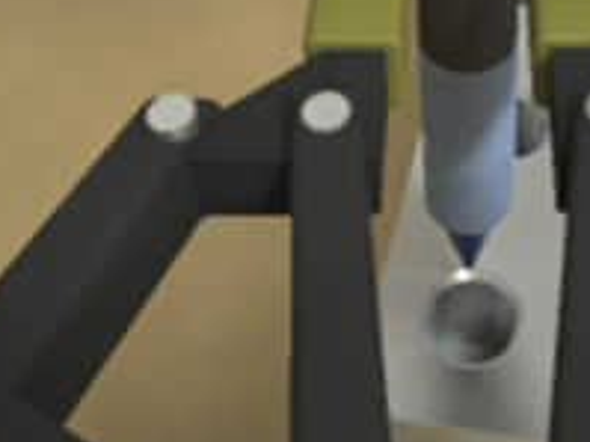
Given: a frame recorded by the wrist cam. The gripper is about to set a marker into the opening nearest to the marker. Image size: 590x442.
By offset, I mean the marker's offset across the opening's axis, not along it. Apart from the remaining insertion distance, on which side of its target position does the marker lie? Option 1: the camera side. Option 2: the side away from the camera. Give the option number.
2
